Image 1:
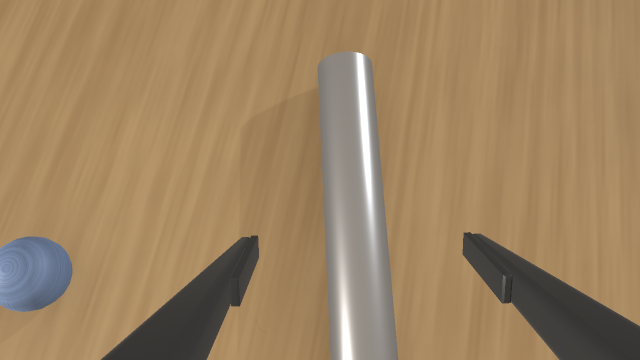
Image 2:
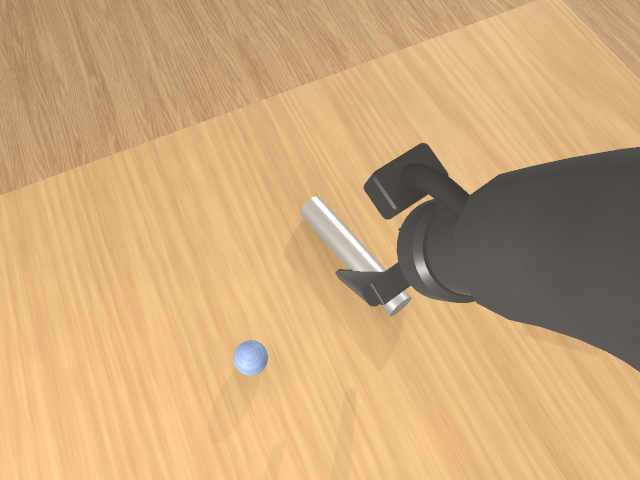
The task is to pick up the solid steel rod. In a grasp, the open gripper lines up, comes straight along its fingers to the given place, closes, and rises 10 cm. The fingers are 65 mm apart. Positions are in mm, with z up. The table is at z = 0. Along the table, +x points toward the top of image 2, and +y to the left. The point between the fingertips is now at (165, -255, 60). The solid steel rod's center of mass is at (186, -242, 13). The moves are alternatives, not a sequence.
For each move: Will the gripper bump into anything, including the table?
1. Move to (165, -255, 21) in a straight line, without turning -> No.
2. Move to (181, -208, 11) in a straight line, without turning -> Yes.
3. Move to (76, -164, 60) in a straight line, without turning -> No.
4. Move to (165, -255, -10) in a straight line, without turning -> Yes.
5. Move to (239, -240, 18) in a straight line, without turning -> Yes.
